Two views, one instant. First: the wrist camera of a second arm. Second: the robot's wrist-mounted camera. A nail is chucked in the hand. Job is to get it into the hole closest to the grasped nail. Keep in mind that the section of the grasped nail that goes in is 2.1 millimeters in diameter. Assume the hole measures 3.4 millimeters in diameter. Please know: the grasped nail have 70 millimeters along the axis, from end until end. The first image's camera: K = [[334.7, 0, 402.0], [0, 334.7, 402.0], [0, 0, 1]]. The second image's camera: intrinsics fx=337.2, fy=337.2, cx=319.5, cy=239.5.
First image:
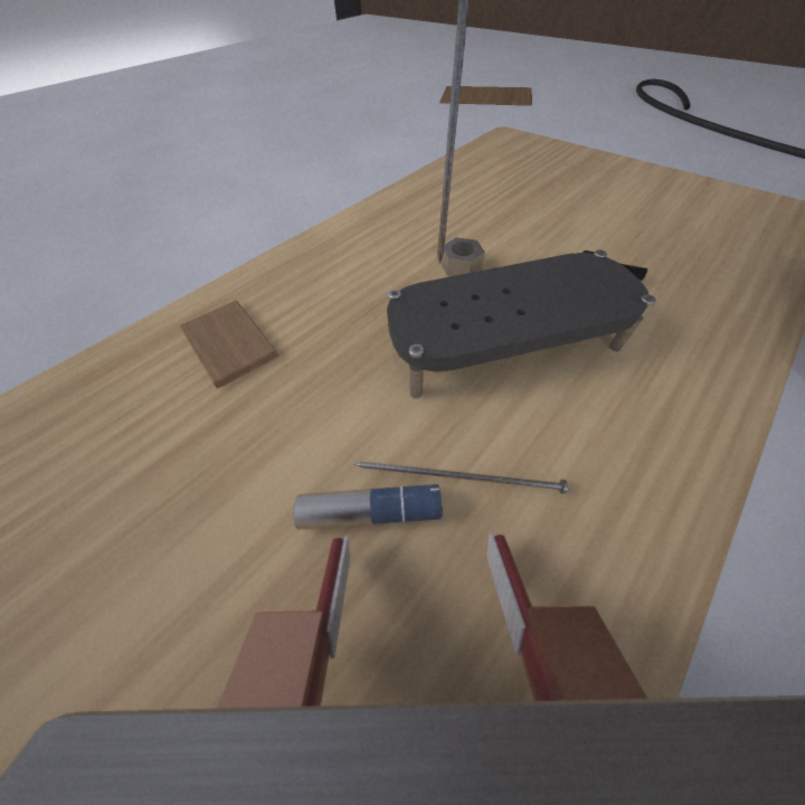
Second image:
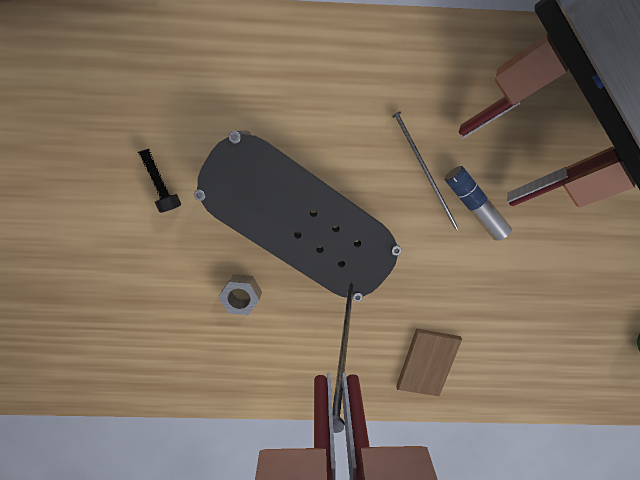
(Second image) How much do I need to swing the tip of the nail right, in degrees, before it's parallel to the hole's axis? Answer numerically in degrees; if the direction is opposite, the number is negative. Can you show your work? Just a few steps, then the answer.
Tip at [351, 282]
50 mm back along its center line: [341, 367]
If it were straight, that would be at [368, 358]
The difference has a component of 28.8 px left
At about 3.39 px/mm, that's 28.8 / 3.39 = 8.5 mm
Its rear end leans asin(8.5 / 50) = 10° that way, so its tip points right
Answer: -10
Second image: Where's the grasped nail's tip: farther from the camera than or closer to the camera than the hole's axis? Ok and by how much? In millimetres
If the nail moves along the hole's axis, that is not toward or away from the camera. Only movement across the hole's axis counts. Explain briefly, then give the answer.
The second image: tip at [351, 282], hole at [341, 264]
The first image: tip at [439, 263], hole at [443, 303]
Let g be the gap along the axis, d the offset away from the second image's camera, and s the offset to the right in the second image
s ≈ 2.8 mm
In the second image it looks 8.6 mm out along the axis: 0.4 g + 0.92 d - 0.02 s = 8.6
In the first image it looks 12.6 mm out along the axis: 0.77 g + 0.22 d - 0.59 s = 12.6
Solving: g = 18.1 mm, d = 1.6 mm
Answer: Farther, 1.6 mm
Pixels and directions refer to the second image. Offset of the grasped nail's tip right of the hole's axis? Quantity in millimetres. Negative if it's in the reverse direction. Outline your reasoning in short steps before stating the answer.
Tip at [351, 282], hole at [341, 264]
Gap along the axis ≈ 17.9 mm
Pushed straight in, it lands at [347, 266]
Its miss has a component of 5.8 px right
Scale that way ≈ 2.08 px/mm
Offset = 5.8 / 2.08 = 2.8 mm
Answer: 2.8
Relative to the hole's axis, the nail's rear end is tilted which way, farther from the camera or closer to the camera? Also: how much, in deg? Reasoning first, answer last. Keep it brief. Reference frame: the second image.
Tip at [351, 282]
50 mm back along its center line: [341, 367]
If it were straight, that would be at [368, 358]
The difference has a component of 5.5 px farther from the camera
At about 2.81 px/mm, that's 5.5 / 2.81 = 2.0 mm
Its rear end leans asin(2.0 / 50) = 2° that way, so its tip points closer to the camera
Answer: Farther, 2°
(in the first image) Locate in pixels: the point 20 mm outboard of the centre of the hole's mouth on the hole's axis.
[448, 254]
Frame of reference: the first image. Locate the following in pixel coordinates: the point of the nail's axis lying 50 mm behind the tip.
[460, 41]
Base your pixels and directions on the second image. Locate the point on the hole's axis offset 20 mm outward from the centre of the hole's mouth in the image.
[344, 282]
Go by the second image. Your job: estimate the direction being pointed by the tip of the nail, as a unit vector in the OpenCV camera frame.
[0.14, -0.39, 0.91]
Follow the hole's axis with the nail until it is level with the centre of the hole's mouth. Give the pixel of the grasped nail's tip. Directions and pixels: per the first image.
[436, 306]
